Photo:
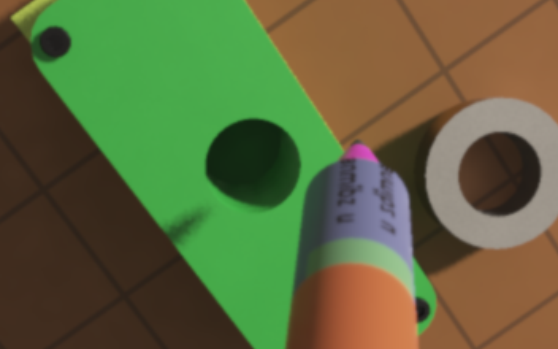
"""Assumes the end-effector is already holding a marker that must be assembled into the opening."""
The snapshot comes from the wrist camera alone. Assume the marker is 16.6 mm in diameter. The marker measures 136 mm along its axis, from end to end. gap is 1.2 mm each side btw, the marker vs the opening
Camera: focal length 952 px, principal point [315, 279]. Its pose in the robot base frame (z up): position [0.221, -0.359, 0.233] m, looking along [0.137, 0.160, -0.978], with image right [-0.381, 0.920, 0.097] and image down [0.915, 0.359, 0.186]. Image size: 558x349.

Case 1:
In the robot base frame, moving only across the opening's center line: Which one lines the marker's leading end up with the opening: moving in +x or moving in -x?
+x
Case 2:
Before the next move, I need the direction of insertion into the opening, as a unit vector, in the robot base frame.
[-0.09, -0.13, -0.99]
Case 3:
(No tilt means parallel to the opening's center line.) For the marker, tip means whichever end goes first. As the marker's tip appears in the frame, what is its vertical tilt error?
Tip tilted up
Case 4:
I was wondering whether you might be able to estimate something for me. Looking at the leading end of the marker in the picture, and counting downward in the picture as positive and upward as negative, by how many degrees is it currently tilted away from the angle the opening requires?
-15°
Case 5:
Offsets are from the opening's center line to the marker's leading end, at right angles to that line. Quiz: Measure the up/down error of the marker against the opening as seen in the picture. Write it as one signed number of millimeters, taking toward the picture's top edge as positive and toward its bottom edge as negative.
+7.8 mm
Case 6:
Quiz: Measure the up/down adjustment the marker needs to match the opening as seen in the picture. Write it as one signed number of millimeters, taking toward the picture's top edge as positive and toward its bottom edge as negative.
-7.8 mm
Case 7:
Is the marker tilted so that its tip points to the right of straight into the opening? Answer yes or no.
yes
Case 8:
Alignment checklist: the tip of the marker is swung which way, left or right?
right
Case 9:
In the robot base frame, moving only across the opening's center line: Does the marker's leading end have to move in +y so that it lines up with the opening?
No
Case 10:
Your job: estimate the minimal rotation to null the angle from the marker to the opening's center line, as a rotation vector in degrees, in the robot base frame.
[-6, -19, 3]
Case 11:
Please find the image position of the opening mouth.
[253, 166]
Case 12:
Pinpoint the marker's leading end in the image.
[358, 143]
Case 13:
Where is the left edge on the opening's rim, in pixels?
[204, 168]
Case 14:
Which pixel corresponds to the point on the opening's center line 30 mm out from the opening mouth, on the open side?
[275, 202]
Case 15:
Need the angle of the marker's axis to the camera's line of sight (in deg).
26°
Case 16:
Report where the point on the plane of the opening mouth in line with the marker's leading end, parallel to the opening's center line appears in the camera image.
[333, 124]
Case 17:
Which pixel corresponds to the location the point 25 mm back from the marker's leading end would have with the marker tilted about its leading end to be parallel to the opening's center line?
[395, 172]
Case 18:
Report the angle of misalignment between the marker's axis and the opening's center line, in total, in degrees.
20°
